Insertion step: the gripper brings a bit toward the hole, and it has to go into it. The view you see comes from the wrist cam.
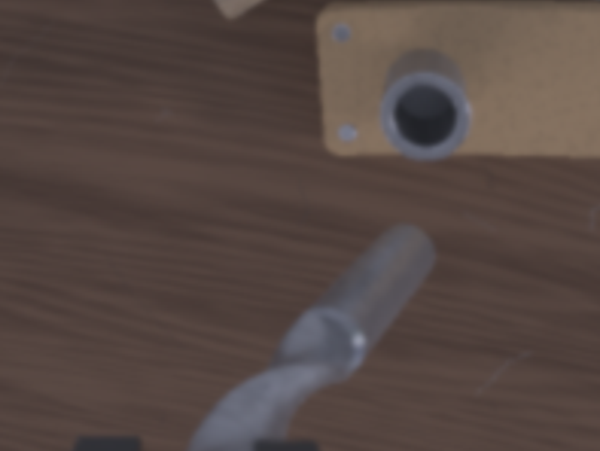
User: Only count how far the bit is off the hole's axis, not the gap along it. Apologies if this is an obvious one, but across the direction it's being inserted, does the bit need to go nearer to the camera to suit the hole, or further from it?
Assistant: nearer
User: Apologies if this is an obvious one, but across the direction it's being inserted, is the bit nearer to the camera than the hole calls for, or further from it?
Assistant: further
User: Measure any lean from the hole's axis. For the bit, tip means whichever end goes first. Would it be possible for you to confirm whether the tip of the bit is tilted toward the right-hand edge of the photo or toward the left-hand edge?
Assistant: It is tilted toward the right-hand edge.
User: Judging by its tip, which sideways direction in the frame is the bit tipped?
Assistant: Right
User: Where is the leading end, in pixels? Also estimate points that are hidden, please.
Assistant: (406, 251)
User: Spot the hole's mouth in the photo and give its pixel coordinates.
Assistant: (425, 117)
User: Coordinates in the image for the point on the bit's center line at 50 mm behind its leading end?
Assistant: (329, 341)
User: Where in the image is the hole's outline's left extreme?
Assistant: (393, 116)
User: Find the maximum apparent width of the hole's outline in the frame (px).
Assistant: 65 px
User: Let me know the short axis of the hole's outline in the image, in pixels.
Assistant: 61 px
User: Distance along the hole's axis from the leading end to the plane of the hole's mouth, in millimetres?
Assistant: Hard to tell when looking along the axis: probably 0 to 15 mm. A side view would help.
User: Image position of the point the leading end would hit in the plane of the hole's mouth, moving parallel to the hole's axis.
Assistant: (407, 249)
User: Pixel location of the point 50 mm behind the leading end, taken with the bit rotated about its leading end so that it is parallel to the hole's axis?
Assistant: (401, 353)
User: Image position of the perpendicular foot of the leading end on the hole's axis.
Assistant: (425, 118)
